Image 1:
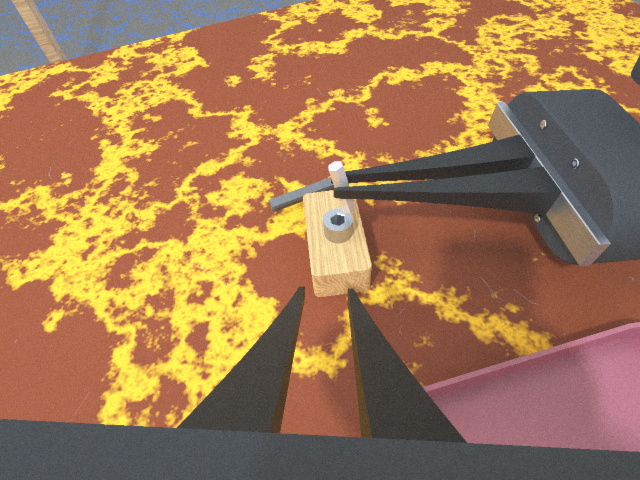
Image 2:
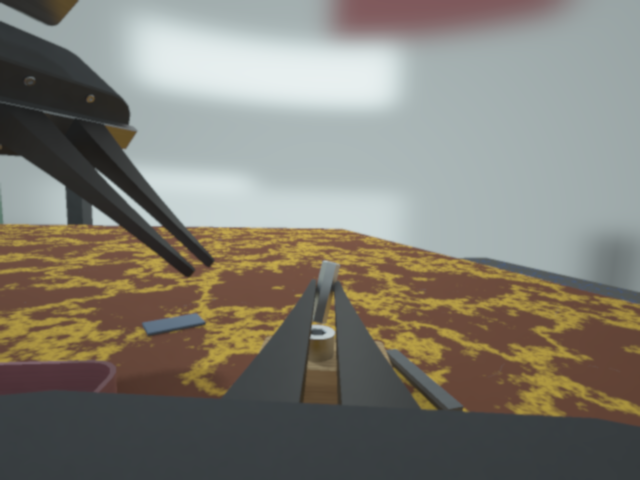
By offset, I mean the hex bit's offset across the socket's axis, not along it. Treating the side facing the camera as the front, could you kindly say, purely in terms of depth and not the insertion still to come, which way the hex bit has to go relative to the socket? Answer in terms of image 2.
Toward the back

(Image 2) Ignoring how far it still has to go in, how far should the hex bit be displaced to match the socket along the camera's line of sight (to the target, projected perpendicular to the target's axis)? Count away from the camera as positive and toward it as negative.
+7 mm

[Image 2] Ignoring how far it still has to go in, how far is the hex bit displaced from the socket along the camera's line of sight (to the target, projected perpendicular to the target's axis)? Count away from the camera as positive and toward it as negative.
-7 mm

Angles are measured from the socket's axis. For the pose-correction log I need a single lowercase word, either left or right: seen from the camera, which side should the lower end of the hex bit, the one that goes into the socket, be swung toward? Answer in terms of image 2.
right

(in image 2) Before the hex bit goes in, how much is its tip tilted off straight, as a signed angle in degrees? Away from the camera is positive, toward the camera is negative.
-13°
